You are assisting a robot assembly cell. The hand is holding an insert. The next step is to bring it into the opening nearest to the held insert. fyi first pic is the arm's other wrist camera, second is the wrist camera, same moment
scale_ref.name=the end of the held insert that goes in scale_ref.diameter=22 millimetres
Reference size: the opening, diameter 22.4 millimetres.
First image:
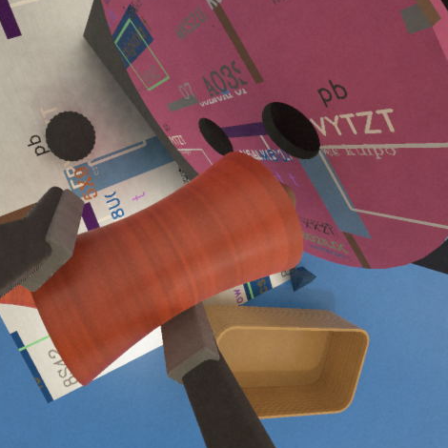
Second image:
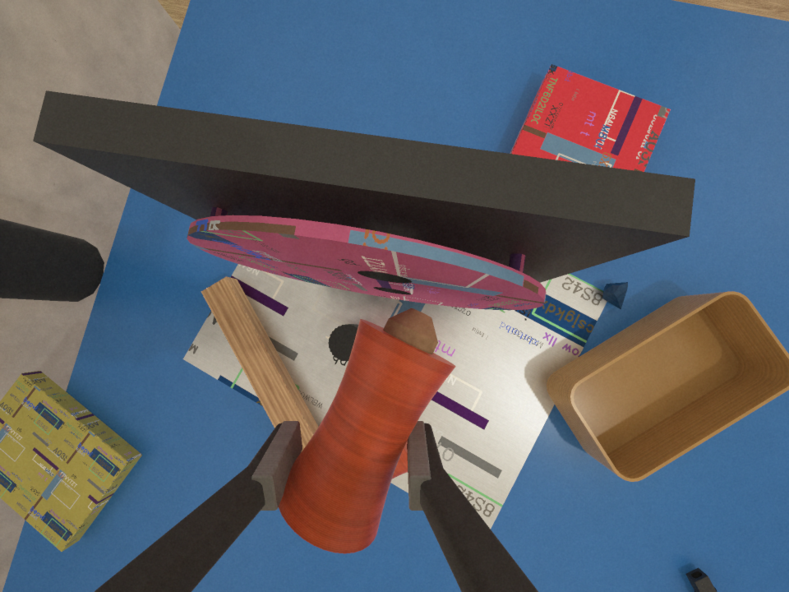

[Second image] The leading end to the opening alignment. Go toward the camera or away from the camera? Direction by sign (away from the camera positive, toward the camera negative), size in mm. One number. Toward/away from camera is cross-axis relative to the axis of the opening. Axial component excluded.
-0.4

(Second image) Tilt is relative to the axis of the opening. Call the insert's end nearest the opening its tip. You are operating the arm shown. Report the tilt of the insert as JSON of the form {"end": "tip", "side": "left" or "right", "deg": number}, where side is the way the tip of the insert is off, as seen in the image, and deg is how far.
{"end": "tip", "side": "right", "deg": 17}

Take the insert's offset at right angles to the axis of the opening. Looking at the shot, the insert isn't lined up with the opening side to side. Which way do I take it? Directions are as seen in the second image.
Left

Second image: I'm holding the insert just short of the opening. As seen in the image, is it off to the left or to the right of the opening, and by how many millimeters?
To the right, 17.0 mm

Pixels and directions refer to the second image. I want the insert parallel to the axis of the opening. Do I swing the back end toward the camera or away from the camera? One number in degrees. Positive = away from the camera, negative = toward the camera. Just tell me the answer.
0
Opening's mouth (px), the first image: (289, 131)
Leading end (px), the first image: (286, 195)
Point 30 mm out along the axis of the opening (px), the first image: (220, 193)
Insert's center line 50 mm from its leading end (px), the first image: (154, 263)
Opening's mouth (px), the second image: (384, 277)
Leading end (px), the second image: (421, 313)
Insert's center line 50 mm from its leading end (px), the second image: (366, 427)
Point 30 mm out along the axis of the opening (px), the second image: (372, 351)
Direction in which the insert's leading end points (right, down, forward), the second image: [0.44, -0.90, 0.06]
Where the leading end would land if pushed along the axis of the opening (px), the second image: (426, 284)
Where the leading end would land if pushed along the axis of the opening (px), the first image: (310, 172)
